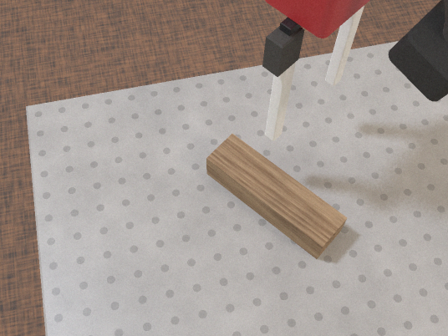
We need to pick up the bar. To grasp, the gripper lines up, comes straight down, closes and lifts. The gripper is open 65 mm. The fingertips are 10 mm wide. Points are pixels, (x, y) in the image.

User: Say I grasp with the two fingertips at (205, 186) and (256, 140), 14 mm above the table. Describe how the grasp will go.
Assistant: It's held firmly, and lifts cleanly.
